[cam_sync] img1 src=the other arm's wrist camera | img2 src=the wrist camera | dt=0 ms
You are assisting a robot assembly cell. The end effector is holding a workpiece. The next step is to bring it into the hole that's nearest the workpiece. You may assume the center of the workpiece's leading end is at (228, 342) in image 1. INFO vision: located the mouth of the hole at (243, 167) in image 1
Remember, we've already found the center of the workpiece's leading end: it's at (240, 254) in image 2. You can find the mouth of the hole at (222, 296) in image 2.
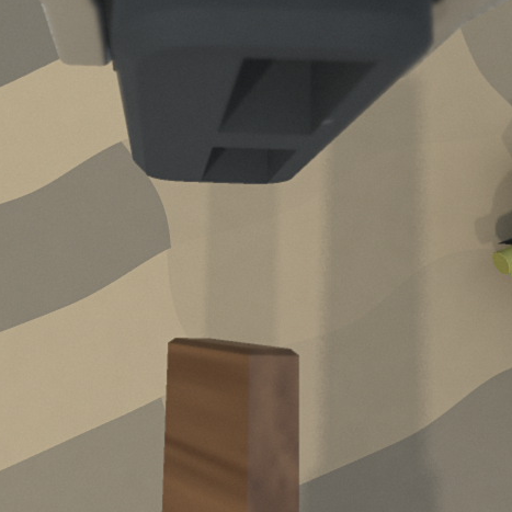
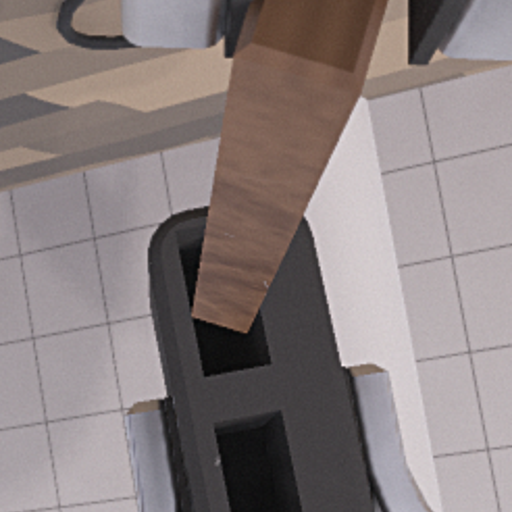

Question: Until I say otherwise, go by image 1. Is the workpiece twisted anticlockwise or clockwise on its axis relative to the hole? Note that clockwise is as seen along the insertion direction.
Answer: clockwise
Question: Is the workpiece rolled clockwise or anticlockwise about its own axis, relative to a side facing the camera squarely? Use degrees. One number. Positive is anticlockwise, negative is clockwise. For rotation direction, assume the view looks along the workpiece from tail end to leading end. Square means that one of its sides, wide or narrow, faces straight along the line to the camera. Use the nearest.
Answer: -34
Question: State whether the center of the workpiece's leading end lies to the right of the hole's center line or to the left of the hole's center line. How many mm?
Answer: left, 2 mm
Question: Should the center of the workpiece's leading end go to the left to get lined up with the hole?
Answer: no
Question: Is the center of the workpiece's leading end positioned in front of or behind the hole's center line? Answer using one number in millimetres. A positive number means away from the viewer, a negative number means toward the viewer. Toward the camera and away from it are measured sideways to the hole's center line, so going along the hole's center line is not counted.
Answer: 1
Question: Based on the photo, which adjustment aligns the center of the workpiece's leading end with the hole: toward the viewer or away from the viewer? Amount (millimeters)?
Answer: toward, 1 mm
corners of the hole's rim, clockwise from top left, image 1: (212, 146), (297, 149), (267, 183), (200, 180)
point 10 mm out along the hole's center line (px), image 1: (242, 232)
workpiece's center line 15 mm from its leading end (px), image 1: (226, 448)
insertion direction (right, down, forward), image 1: [0.04, -0.99, 0.16]
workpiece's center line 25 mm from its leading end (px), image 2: (253, 212)
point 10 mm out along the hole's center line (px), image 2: (226, 285)
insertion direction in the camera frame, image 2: [-0.02, 0.19, 0.98]
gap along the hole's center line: 26 mm
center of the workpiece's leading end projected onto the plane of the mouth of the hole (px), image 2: (230, 287)
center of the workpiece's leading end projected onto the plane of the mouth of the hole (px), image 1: (231, 168)
